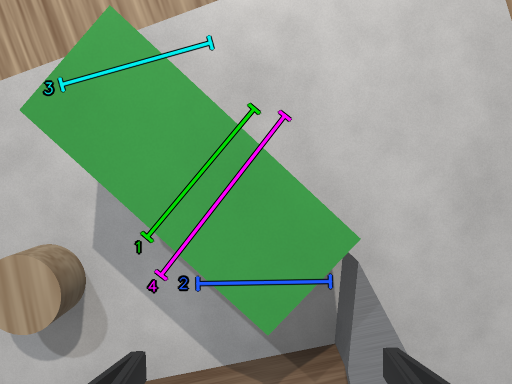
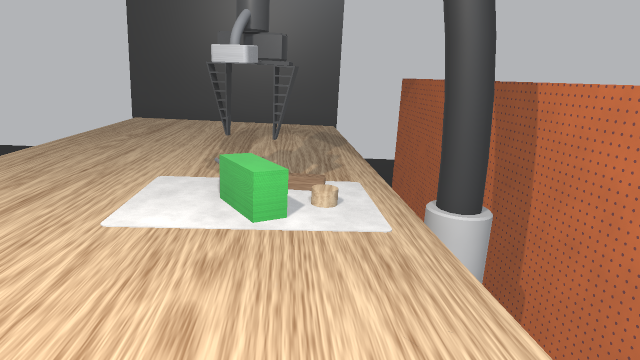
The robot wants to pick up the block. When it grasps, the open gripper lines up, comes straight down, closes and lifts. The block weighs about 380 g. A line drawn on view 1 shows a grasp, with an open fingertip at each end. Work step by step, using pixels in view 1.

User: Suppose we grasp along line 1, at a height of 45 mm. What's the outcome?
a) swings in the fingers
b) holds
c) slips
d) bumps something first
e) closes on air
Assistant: Open fingertips: [147, 237] and [254, 108]
Way in: clear.
The fingers overlap it by 23 mm from their tips.
Width at the pads: 50 mm
Once gripped, the pads press on it head-on.
Weight: about 380 g
Center of mass: [205, 173], 1 mm horizontally from the middle of where it's gripped
The pads can hold that.
Answer: b
